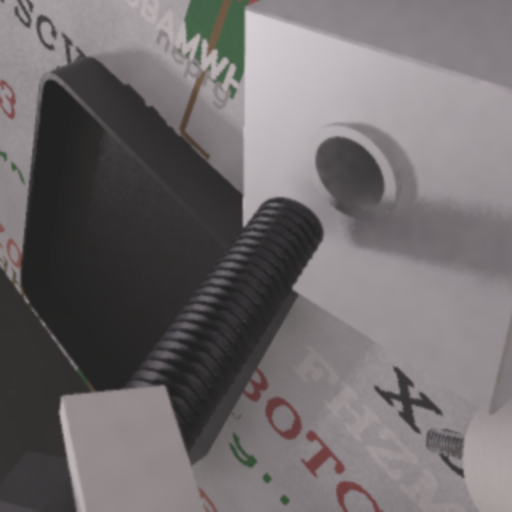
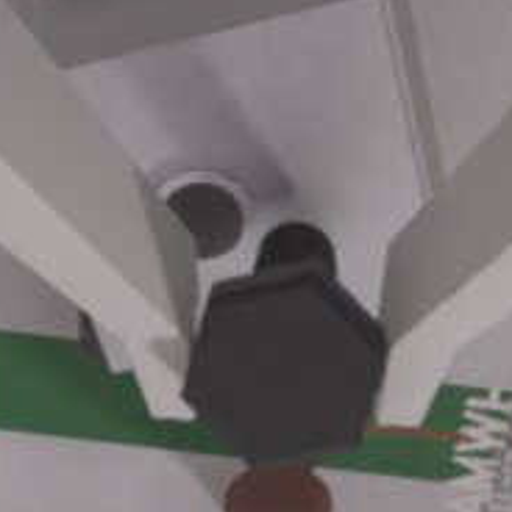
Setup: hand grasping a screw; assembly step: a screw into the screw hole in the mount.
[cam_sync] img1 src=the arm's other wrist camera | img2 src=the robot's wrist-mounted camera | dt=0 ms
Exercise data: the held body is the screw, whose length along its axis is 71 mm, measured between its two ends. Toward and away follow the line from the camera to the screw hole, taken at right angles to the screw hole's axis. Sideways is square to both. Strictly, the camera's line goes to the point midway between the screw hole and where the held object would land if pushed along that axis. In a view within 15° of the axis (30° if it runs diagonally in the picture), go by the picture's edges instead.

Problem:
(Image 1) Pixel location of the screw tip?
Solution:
(291, 223)
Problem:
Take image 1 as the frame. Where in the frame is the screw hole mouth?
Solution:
(348, 173)
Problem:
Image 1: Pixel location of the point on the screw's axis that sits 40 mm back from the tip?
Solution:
(177, 387)
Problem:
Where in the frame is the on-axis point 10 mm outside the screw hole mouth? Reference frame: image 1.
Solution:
(305, 198)
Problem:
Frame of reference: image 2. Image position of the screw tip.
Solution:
(296, 259)
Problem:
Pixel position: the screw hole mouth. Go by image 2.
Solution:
(201, 221)
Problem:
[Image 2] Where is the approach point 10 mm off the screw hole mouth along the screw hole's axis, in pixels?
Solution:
(197, 252)
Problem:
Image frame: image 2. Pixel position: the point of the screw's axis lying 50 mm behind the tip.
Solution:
(288, 331)
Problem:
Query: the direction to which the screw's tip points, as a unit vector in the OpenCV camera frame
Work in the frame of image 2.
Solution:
[0.05, -0.27, 0.96]
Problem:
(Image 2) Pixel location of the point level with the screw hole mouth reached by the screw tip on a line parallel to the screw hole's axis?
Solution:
(296, 249)
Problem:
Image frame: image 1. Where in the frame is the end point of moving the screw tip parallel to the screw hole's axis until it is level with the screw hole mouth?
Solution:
(304, 215)
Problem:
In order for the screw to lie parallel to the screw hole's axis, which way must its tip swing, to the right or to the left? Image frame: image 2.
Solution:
left
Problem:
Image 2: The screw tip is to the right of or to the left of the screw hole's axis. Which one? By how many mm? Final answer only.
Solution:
right, 14 mm
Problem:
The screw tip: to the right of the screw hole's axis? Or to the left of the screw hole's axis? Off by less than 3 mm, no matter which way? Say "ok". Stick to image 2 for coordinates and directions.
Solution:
right
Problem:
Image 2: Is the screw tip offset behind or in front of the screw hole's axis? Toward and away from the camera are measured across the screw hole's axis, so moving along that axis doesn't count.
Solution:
behind
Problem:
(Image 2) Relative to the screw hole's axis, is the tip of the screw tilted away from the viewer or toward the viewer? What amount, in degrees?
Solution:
away, 18°
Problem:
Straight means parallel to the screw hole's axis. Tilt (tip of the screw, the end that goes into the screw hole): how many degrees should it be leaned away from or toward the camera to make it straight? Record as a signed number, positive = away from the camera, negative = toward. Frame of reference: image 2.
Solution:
-18°
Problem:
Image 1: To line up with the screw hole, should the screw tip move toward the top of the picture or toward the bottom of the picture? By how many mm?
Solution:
up, 2 mm
